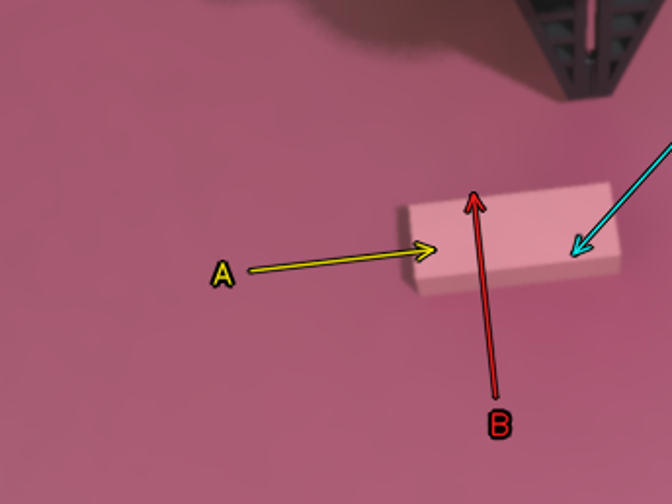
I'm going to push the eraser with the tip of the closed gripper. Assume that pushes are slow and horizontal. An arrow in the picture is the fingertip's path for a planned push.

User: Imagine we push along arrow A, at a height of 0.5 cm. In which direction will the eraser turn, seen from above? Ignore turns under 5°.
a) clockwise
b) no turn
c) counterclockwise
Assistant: b
